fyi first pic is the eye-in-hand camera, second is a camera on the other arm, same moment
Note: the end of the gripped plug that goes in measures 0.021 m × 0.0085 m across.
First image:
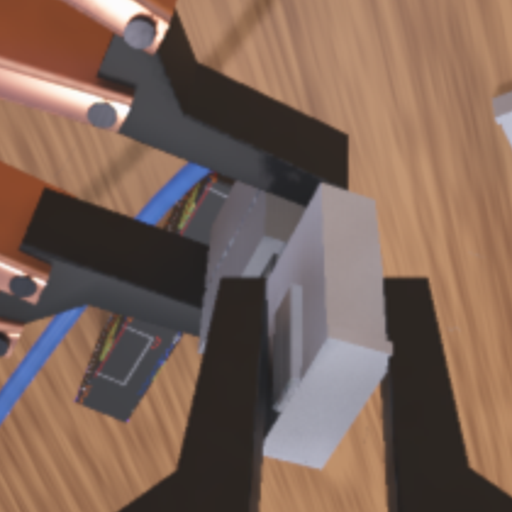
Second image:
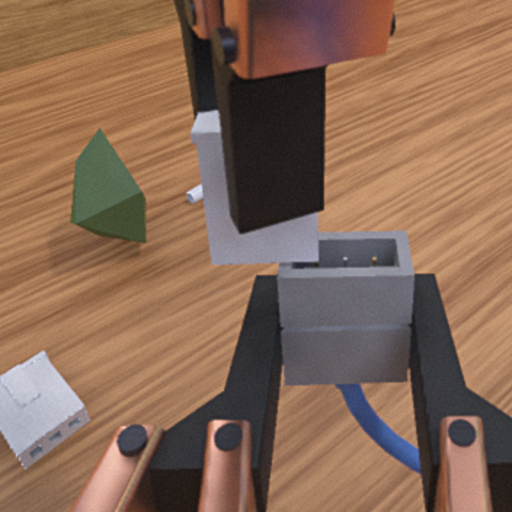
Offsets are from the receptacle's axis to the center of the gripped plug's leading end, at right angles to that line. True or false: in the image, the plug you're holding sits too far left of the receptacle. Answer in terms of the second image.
True
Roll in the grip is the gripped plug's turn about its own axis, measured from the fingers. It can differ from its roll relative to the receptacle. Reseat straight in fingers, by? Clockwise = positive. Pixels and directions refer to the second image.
-23°
